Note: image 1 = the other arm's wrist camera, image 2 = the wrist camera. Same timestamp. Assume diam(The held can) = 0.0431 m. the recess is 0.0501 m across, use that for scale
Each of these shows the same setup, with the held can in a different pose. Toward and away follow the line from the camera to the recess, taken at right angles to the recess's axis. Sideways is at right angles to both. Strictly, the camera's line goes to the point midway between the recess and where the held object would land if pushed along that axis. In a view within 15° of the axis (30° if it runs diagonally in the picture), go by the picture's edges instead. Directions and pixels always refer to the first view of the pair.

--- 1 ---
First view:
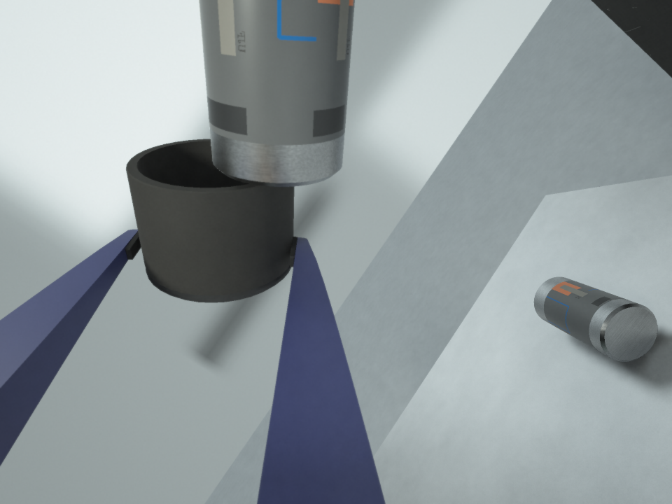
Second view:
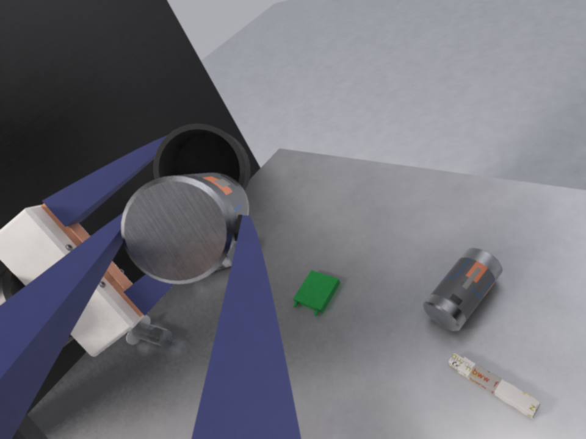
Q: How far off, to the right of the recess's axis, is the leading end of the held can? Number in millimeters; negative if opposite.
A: +21.9

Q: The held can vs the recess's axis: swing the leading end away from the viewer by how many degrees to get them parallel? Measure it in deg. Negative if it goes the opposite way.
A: +1
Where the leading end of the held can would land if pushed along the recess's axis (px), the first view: (278, 171)

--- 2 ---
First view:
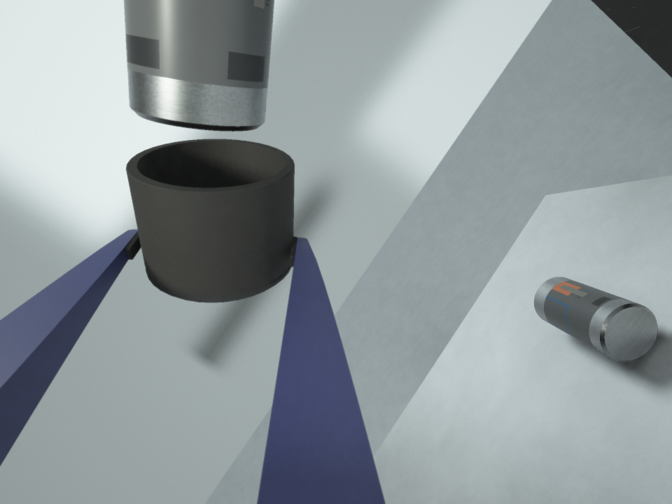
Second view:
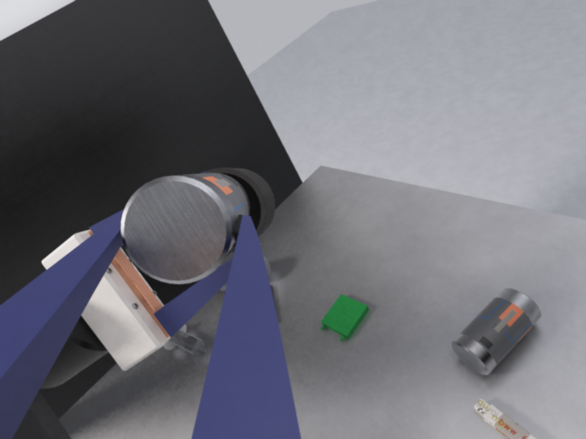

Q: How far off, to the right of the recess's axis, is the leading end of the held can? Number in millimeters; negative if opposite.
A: -3.3

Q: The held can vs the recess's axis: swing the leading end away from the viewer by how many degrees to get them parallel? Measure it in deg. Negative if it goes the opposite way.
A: +4
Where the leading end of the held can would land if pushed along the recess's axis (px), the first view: (204, 159)

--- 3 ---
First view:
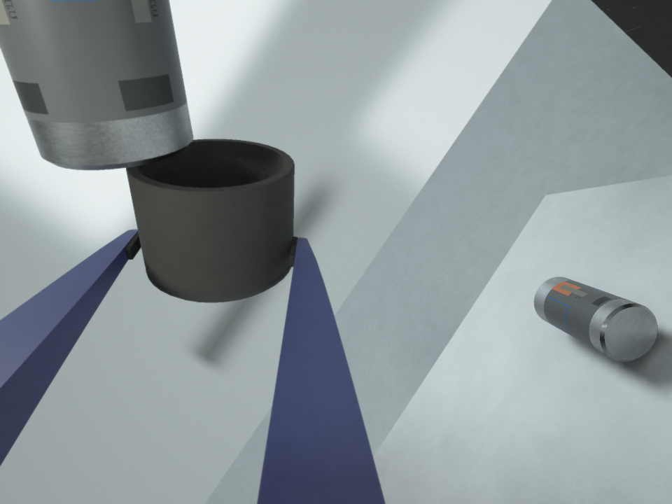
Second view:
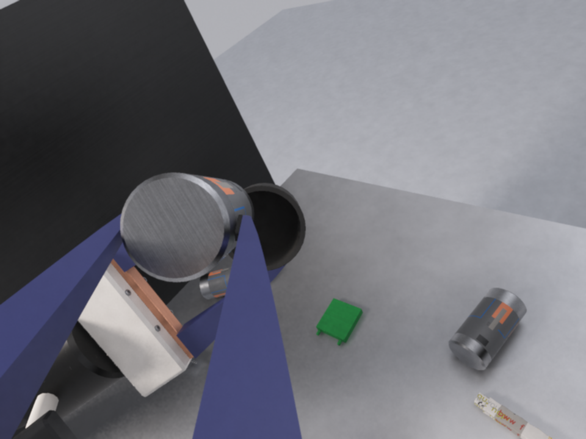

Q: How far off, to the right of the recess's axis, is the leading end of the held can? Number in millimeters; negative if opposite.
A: -27.7

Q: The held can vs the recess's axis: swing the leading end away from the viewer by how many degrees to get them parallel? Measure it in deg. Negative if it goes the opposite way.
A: +2
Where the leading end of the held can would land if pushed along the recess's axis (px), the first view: (127, 170)
